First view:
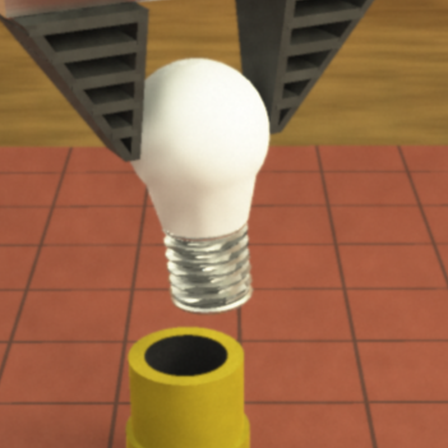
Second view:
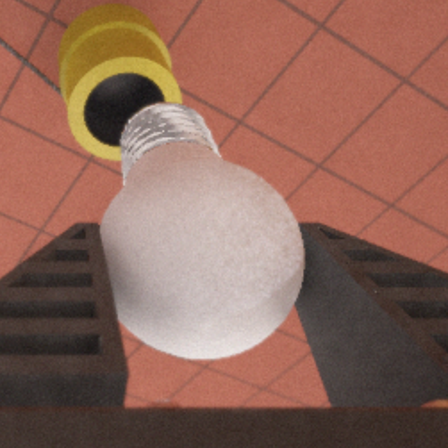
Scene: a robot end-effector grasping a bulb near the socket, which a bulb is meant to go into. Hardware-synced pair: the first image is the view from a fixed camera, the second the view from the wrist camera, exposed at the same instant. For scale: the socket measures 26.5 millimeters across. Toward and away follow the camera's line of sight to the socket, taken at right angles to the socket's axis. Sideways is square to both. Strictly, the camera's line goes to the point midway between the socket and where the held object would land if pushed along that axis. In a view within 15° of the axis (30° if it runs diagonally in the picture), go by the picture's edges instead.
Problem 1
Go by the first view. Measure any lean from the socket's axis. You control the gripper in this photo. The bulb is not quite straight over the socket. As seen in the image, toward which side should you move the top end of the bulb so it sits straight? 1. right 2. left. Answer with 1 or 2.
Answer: 1
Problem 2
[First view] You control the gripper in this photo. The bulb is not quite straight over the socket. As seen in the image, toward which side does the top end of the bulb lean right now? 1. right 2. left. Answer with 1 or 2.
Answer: 2
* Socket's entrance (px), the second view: [124, 111]
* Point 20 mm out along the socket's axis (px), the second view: [132, 142]
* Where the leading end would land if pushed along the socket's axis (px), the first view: [212, 348]
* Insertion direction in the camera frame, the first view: [0.00, 0.87, 0.49]
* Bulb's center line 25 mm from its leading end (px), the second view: [175, 185]
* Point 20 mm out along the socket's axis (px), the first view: [184, 298]
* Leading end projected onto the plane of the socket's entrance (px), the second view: [152, 112]
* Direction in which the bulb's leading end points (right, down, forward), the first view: [0.08, 0.87, 0.49]
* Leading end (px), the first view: [211, 296]
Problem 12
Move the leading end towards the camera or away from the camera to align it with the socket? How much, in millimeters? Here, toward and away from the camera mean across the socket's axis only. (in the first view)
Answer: 3.9 mm towards
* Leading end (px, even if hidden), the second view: [163, 141]
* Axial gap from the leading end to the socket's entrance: 18.4 mm
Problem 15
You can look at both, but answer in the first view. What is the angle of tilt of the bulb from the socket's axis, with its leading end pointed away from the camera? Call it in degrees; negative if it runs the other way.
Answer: 0
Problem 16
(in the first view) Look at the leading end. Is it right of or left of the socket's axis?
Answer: Right
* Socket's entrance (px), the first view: [186, 355]
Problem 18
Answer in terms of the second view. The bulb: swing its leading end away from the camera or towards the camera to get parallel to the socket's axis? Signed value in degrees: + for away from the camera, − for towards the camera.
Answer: -3
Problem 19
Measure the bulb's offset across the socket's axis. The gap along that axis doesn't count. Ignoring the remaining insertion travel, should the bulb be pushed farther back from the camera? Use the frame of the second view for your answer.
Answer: No.
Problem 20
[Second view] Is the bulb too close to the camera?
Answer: No.
